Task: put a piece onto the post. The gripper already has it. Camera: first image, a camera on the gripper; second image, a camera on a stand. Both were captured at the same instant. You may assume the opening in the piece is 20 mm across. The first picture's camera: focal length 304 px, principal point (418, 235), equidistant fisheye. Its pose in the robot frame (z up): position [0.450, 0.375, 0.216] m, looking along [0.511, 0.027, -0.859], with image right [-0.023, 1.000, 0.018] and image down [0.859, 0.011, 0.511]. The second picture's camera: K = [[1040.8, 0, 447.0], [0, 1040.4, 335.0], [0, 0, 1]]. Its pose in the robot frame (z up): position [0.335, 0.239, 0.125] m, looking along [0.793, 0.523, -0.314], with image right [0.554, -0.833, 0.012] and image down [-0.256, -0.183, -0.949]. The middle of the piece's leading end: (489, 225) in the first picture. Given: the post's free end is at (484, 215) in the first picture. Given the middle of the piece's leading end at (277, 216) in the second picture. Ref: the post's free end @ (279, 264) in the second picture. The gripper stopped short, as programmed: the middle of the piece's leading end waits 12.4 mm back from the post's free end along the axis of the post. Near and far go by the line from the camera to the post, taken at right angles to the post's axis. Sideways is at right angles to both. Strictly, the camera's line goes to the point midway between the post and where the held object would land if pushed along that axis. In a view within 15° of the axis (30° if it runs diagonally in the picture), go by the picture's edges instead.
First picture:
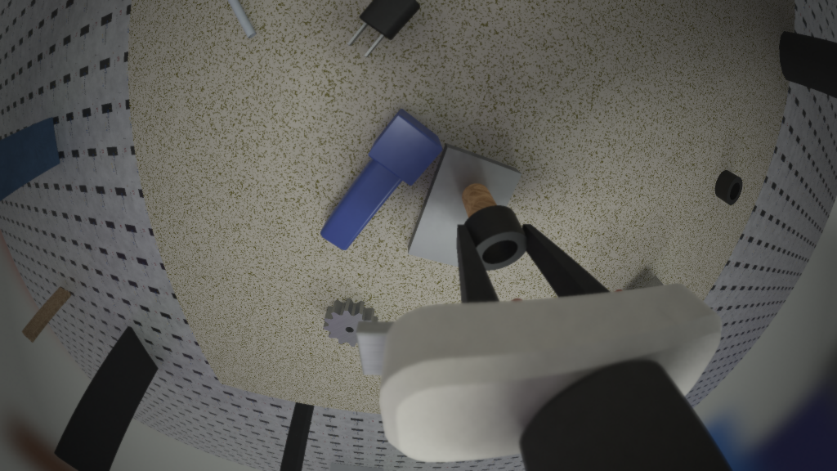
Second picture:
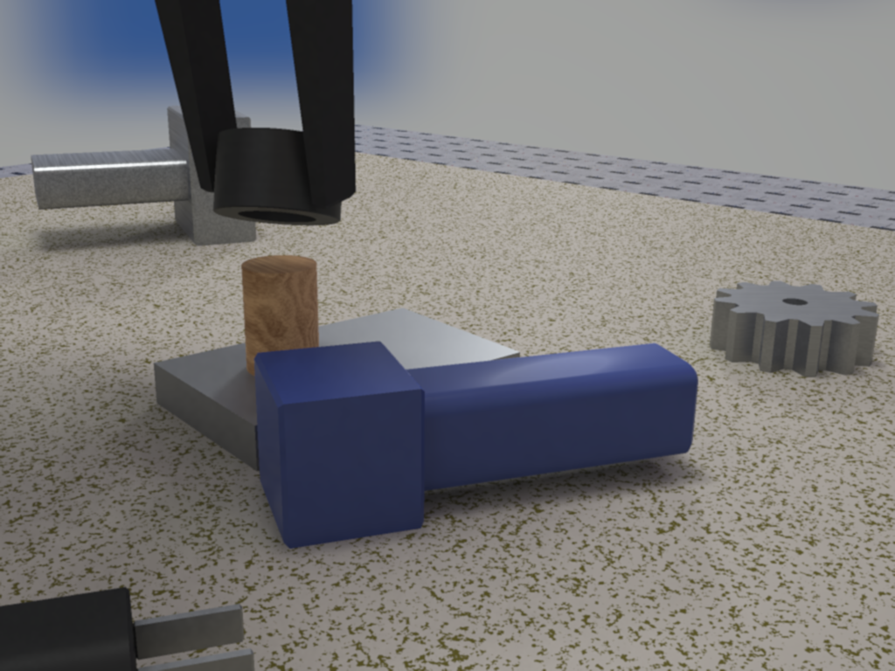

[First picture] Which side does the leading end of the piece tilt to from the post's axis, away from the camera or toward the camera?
toward
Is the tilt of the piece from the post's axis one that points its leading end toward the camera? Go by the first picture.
yes
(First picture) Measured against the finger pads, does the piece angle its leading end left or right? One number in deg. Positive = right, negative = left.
-8
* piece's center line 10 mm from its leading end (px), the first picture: (494, 239)
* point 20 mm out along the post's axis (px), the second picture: (276, 187)
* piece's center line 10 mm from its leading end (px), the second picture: (279, 177)
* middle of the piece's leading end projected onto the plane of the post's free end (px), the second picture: (279, 263)
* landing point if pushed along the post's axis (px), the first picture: (484, 215)
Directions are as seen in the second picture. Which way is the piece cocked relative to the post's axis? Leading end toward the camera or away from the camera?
toward
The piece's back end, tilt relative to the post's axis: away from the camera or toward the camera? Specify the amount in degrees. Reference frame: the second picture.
away, 19 degrees
